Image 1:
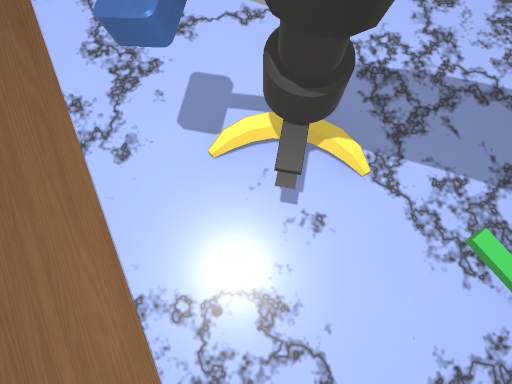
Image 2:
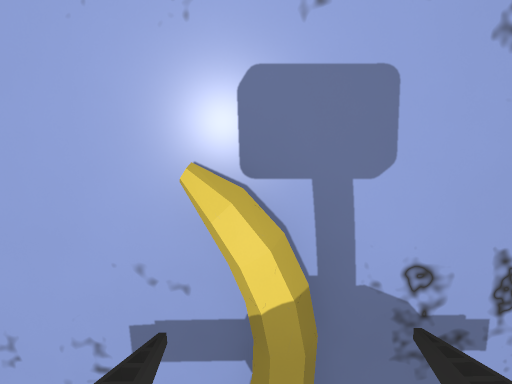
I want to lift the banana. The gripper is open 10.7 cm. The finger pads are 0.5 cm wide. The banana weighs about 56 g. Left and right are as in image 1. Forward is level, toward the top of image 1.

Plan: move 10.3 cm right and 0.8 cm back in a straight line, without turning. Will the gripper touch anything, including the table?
No.
